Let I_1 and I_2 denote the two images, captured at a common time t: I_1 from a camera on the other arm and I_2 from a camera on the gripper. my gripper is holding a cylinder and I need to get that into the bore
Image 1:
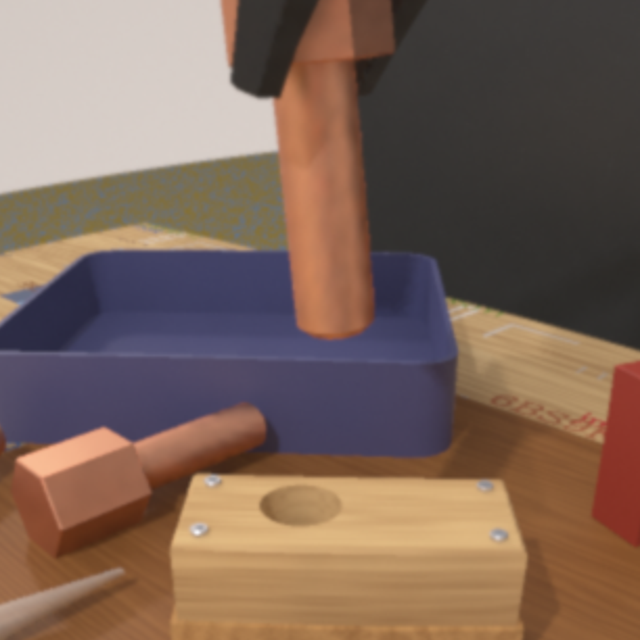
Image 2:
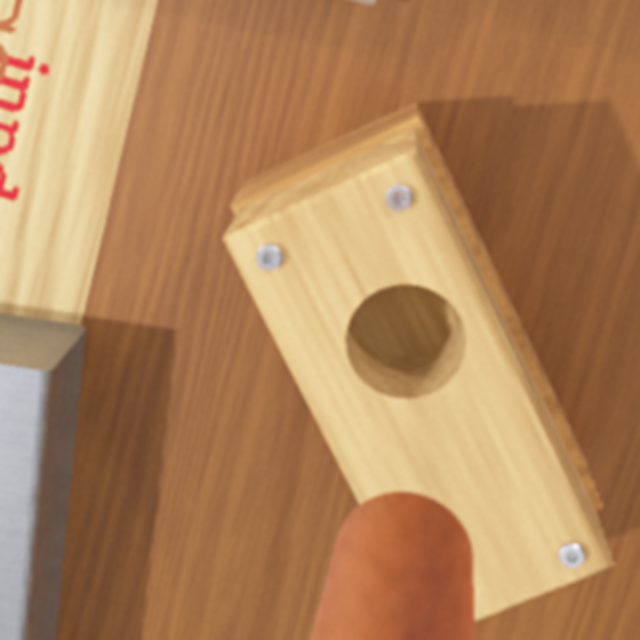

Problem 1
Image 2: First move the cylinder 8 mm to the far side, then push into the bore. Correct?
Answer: Not yet. That move goes the wrong way. Swing the cylinder's tail end 4° right and 5° to the far side, pivoting on its tip. Move the cylinder 8 mm to the near side. Then push it straight in.
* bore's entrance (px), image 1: x=300, y=504
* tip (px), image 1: x=336, y=328
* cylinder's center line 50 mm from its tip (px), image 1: x=313, y=78
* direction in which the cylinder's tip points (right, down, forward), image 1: [0.09, 0.90, 0.43]
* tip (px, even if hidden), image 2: x=405, y=550
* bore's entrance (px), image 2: x=405, y=342
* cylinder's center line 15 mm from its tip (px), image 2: x=396, y=623
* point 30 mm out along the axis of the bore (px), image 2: x=408, y=428
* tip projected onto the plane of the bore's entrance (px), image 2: x=402, y=393
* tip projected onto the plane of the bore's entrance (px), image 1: x=333, y=514
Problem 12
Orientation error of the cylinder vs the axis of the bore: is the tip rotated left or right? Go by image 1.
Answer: right
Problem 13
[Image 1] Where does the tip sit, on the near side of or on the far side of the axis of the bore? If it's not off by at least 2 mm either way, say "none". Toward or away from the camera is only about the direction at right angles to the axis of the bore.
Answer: near side
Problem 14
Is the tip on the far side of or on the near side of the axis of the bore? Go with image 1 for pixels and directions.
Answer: near side
